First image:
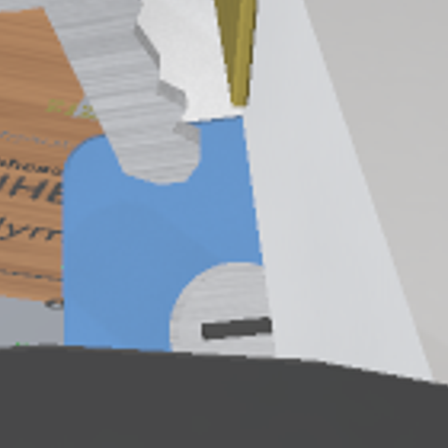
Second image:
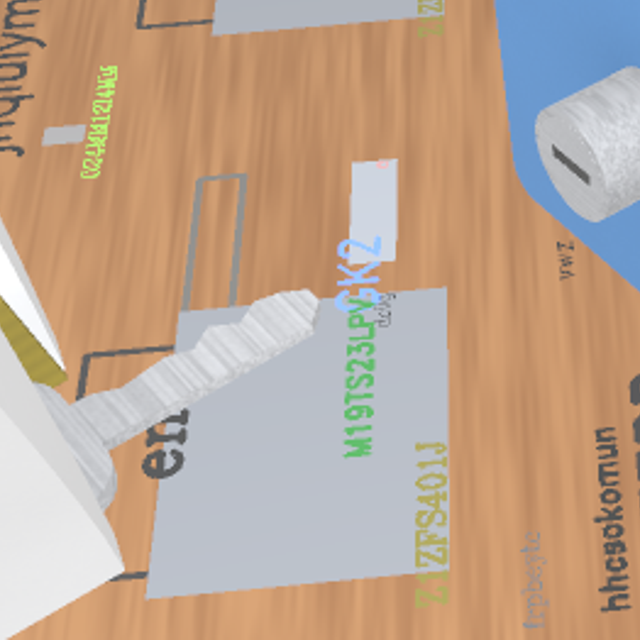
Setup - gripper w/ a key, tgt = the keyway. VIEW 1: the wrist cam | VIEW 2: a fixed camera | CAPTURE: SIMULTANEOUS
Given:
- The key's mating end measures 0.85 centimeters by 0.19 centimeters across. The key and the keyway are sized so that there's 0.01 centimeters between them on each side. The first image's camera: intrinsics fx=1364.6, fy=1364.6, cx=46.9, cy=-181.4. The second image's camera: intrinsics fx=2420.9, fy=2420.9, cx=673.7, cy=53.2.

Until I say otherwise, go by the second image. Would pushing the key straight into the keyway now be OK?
Yes. It's lined up and straight, so slide it straight in.

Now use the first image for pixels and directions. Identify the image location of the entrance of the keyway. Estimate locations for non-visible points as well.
[237, 328]

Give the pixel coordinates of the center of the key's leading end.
[172, 174]

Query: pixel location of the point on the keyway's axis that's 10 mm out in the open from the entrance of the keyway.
[223, 295]

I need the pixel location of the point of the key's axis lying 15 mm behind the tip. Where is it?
[138, 97]

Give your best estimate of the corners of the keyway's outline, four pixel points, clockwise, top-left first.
[201, 323], [271, 316], [273, 333], [202, 340]

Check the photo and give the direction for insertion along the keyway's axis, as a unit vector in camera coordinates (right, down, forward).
[0.26, 0.65, 0.71]

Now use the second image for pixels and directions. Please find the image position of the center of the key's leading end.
[314, 299]

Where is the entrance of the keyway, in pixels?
[571, 165]

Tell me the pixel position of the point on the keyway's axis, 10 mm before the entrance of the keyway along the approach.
[510, 197]

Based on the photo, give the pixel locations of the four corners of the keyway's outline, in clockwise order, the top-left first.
[552, 143], [589, 175], [591, 187], [553, 155]

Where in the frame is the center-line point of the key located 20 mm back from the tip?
[178, 376]

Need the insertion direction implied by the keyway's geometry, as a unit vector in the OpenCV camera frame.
[0.79, -0.40, 0.46]

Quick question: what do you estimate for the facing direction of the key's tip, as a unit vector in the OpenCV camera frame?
[0.78, -0.43, 0.46]

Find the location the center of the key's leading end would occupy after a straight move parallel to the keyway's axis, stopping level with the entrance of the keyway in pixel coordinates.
[571, 165]

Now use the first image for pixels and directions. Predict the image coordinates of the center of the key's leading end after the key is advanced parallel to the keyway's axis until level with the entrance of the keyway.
[237, 328]
